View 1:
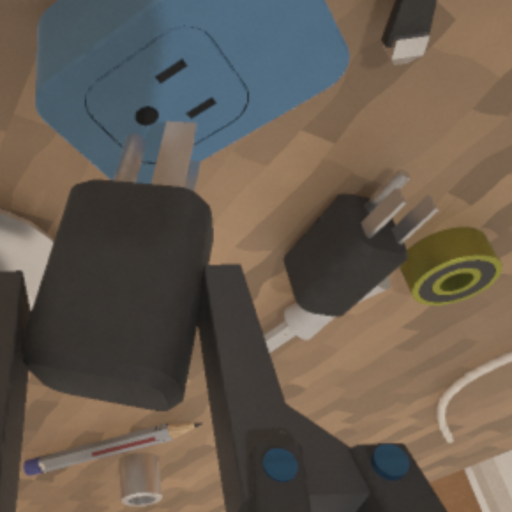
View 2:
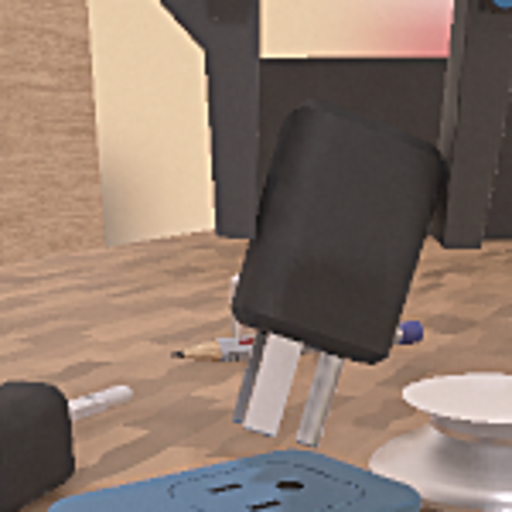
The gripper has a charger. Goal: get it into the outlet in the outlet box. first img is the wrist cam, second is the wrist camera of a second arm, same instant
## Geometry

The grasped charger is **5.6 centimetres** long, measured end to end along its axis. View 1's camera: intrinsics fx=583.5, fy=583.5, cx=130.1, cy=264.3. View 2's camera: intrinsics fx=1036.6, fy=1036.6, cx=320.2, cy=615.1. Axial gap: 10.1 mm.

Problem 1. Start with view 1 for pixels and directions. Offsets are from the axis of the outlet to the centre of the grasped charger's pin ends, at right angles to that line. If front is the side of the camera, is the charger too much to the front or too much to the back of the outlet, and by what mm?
Too much to the back, 2 mm.

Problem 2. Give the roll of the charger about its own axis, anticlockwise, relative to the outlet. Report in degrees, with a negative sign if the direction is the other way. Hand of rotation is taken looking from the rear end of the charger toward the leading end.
-27.5

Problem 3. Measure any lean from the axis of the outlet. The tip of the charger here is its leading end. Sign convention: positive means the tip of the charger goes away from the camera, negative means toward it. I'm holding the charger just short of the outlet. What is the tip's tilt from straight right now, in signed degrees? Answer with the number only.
-8.5

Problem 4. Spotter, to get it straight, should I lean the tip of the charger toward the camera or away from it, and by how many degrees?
Away from the camera, 8.5°
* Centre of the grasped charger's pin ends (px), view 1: (162, 141)
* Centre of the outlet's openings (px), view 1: (167, 102)
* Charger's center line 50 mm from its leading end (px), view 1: (108, 355)
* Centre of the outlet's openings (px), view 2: (266, 491)
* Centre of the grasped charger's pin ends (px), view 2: (277, 436)
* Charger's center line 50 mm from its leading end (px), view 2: (357, 168)
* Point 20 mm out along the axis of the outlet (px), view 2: (264, 387)
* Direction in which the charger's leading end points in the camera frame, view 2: [-0.30, 0.93, 0.20]
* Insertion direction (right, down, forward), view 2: [-0.01, 0.90, 0.43]
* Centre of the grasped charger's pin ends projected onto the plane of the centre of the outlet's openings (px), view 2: (277, 487)
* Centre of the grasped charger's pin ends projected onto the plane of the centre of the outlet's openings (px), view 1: (157, 112)
